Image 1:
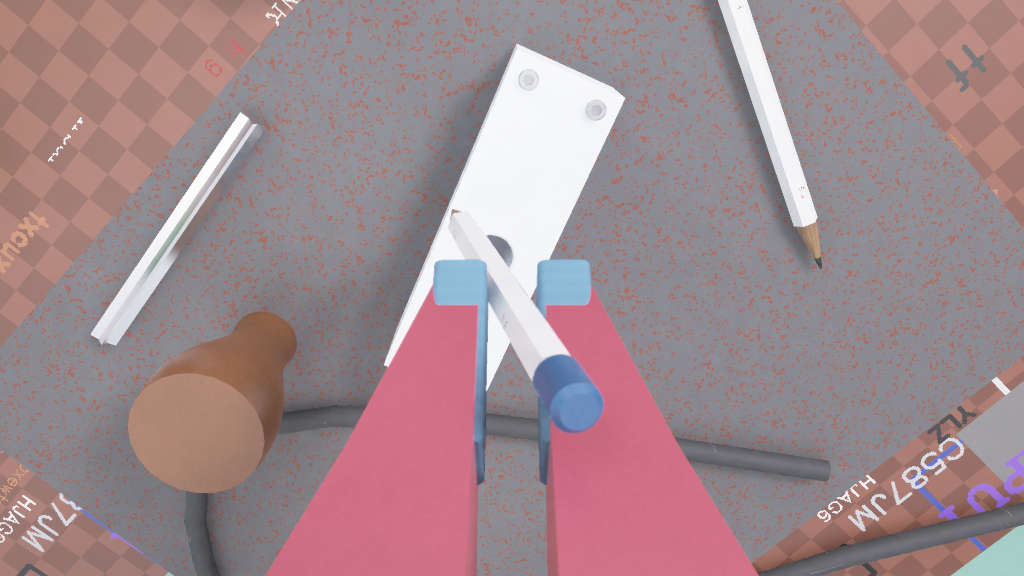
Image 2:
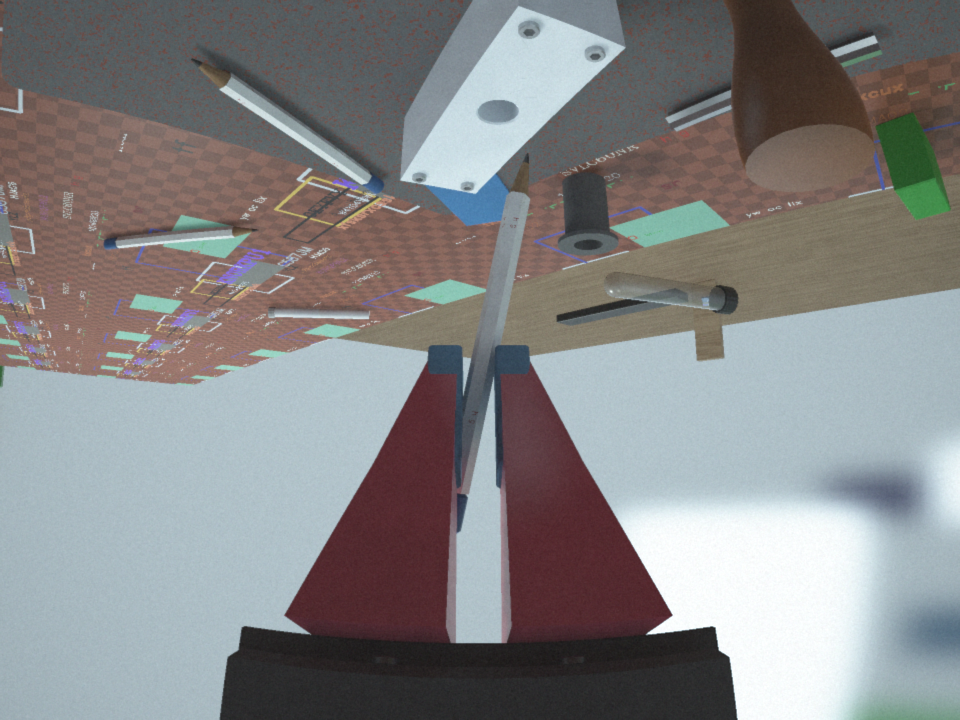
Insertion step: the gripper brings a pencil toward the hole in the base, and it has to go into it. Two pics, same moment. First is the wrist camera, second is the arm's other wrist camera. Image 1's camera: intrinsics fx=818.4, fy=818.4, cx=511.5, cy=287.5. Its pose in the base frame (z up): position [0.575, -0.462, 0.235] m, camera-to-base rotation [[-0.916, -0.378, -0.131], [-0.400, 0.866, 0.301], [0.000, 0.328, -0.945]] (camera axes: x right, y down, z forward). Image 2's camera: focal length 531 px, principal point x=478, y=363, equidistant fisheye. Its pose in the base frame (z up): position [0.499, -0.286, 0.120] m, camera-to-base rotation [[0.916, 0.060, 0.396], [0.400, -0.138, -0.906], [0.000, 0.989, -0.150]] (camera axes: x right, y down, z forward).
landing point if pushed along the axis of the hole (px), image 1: x=454, y=205
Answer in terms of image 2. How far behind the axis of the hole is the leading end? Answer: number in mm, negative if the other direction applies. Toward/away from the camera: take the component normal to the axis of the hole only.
14.7
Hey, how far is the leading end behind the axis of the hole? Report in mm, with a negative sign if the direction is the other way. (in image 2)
14.7
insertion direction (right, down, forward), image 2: [0.00, -0.99, 0.15]
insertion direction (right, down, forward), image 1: [0.00, -0.33, 0.94]
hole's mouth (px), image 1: x=490, y=257
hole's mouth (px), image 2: x=498, y=112
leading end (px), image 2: x=527, y=153
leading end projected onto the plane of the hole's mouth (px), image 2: x=526, y=138
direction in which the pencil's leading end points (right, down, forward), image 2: [0.21, -0.97, 0.14]
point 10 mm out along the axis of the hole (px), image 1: x=489, y=268
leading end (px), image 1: x=452, y=210
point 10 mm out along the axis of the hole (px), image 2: x=498, y=141
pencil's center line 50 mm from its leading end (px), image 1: x=488, y=267
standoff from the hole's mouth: 5.5 mm
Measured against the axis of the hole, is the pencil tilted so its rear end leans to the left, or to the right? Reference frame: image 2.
left
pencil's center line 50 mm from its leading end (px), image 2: x=495, y=306
